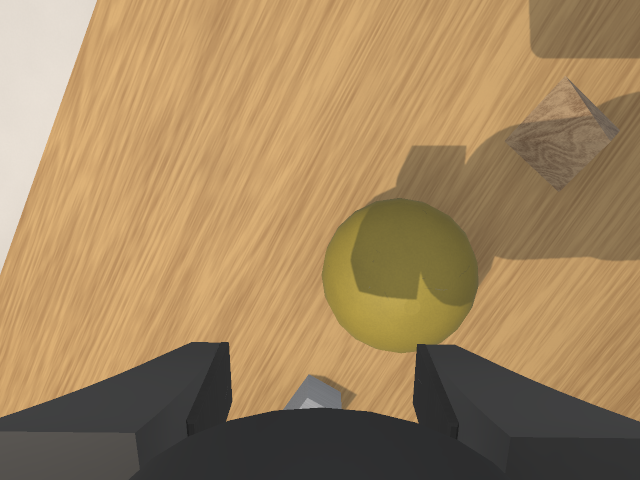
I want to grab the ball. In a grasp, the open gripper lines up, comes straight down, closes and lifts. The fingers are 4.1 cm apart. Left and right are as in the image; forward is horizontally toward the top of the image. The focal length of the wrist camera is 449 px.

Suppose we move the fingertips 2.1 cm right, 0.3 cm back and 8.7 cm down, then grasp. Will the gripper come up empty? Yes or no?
Yes

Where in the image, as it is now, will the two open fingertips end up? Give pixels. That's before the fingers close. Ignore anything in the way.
(323, 259) and (423, 260)

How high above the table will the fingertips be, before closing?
5.7 cm
